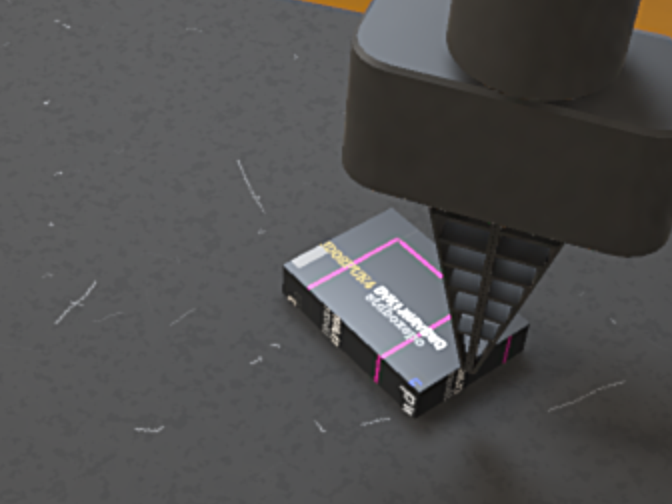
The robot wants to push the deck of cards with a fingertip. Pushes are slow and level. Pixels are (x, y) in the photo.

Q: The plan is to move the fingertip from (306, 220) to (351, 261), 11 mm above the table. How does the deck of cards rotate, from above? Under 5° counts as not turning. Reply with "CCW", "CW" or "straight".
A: straight
